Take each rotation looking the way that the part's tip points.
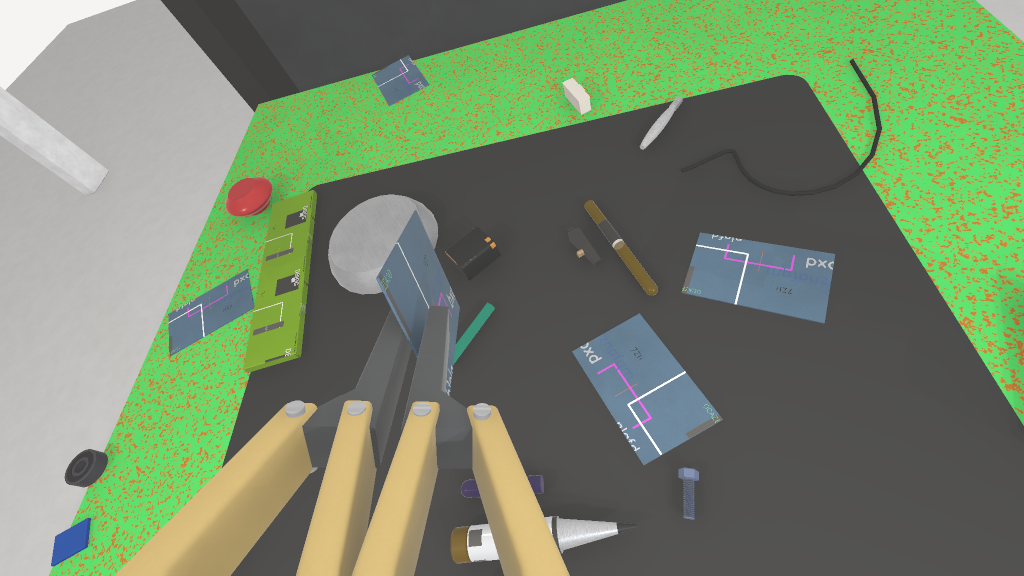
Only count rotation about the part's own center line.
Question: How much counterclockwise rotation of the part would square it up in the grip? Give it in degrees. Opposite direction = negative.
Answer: -22
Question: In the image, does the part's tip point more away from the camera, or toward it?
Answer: Away
